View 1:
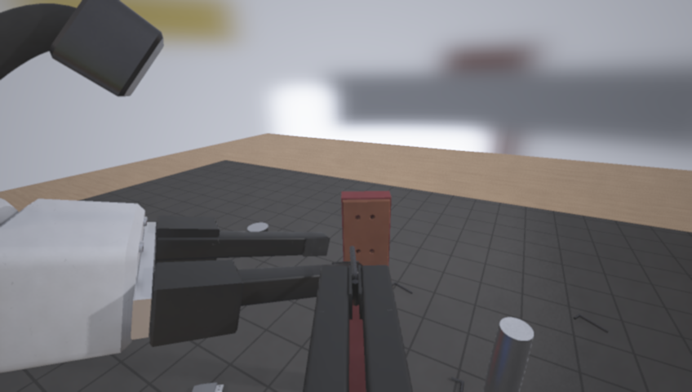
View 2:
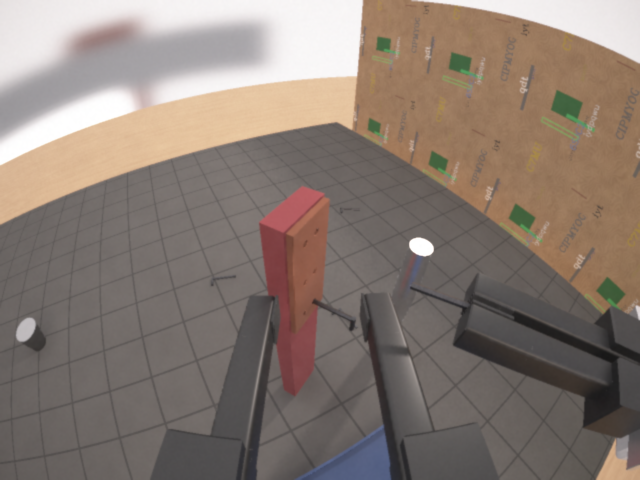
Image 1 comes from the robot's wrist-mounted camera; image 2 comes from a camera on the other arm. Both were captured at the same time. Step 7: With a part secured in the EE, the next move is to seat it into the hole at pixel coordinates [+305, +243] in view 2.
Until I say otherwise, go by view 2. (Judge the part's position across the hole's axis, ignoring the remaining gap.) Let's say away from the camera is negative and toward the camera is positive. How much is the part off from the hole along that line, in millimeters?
+7.5 mm

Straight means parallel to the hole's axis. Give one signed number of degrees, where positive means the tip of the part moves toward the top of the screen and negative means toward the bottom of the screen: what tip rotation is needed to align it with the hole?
1.7

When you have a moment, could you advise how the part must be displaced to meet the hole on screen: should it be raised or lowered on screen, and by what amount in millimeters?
Lowered, 1.0 mm

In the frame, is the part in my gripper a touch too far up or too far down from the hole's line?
up
